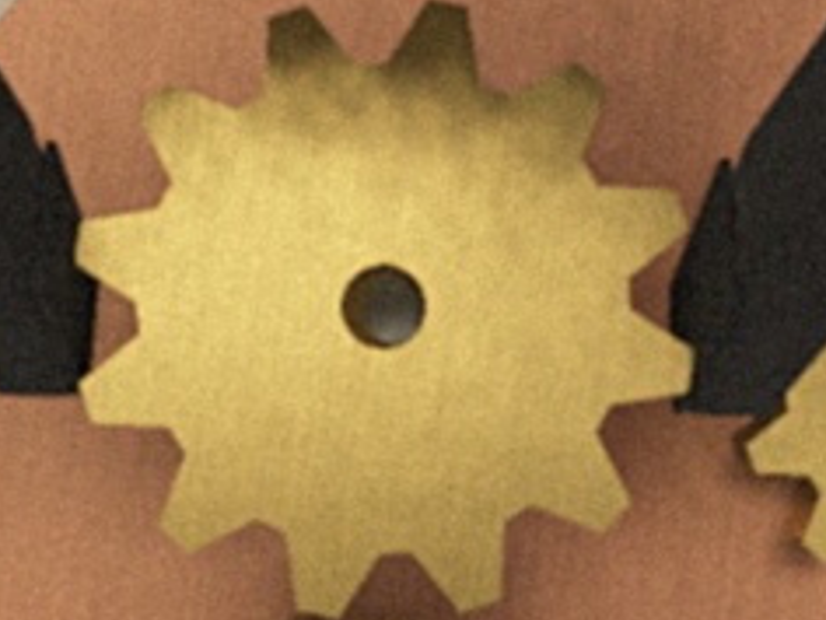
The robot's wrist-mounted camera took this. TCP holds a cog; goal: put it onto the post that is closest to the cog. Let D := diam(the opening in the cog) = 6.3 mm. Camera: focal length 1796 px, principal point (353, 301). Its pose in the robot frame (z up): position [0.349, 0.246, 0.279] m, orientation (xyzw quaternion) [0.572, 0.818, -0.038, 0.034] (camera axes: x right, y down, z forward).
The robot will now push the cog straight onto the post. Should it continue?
No. Swing the cog's back end 5° left, pivoting on its leading end. Then slide it straight on.
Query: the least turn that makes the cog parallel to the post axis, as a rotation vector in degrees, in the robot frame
[4, 2, 0]
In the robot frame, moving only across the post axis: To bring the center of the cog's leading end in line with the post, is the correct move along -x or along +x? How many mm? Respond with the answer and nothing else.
0.5 mm -x
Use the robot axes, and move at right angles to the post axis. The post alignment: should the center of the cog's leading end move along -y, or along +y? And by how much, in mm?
0.2 mm +y
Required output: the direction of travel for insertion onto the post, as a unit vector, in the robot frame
[0.00, 0.00, -1.00]
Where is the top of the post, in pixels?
(395, 308)
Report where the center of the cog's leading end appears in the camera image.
(383, 311)
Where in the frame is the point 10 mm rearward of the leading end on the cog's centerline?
(383, 308)
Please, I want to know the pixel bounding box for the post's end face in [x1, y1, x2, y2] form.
[361, 275, 428, 342]
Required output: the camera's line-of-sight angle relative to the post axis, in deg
4
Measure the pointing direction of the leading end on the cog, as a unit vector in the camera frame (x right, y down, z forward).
[0.02, 0.03, 1.00]
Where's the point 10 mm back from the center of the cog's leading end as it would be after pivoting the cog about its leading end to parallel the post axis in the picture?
(372, 309)
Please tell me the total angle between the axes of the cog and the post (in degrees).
5
